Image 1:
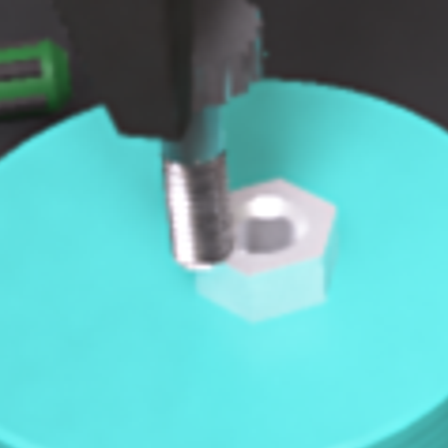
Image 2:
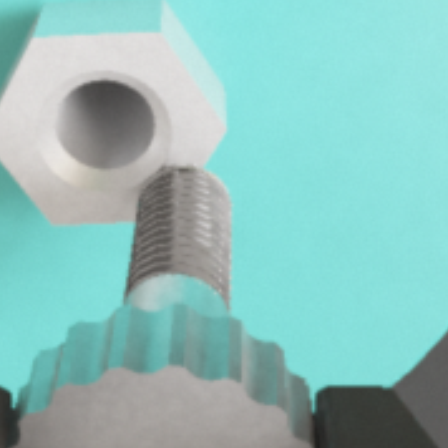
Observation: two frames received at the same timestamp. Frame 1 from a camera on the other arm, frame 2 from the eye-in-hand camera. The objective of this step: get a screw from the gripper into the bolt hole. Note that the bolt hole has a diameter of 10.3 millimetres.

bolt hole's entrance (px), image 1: [264, 226]
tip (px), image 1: [202, 252]
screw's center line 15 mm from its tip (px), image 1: [195, 179]
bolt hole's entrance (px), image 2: [103, 132]
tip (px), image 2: [185, 203]
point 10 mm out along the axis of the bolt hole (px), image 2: [97, 178]
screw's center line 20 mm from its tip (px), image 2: [175, 311]
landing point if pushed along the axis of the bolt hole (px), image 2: [185, 202]
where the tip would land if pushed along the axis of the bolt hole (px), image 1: [203, 253]
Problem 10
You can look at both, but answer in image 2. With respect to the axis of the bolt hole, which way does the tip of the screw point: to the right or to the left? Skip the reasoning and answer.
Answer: right
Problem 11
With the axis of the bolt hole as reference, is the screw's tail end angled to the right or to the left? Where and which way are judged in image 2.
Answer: left
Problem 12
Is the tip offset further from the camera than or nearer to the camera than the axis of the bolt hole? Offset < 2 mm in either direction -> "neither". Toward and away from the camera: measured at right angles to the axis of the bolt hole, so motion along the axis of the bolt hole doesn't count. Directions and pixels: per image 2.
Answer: further
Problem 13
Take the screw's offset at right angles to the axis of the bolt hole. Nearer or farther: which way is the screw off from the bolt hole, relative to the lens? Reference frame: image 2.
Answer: Farther
